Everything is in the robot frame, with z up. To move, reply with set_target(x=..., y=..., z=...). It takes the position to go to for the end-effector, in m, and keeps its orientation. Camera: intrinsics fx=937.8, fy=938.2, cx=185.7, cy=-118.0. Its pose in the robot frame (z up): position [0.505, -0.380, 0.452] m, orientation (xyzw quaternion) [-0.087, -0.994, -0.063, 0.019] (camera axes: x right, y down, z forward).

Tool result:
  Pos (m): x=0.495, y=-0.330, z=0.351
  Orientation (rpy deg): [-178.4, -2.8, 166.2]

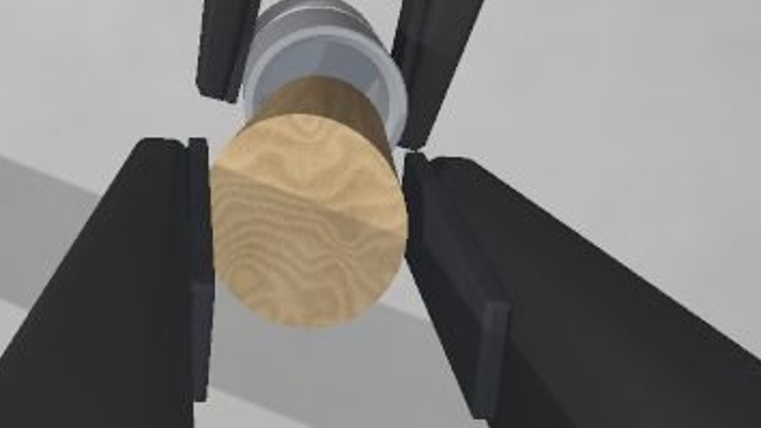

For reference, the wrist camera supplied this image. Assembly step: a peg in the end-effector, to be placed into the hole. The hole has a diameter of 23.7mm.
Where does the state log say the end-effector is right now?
x=0.495, y=-0.330, z=0.351
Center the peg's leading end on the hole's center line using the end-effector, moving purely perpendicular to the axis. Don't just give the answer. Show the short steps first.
Now at x=0.495, y=-0.330, z=0.351
Move by x=-0.003, y=0.001, z=0.000
x: 0.495 - 0.003 = 0.492
y: -0.330 + 0.001 = -0.329
z: 0.351 + 0.000 = 0.351
=> set_target(x=0.492, y=-0.329, z=0.351)
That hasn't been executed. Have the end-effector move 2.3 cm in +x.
set_target(x=0.518, y=-0.330, z=0.351)
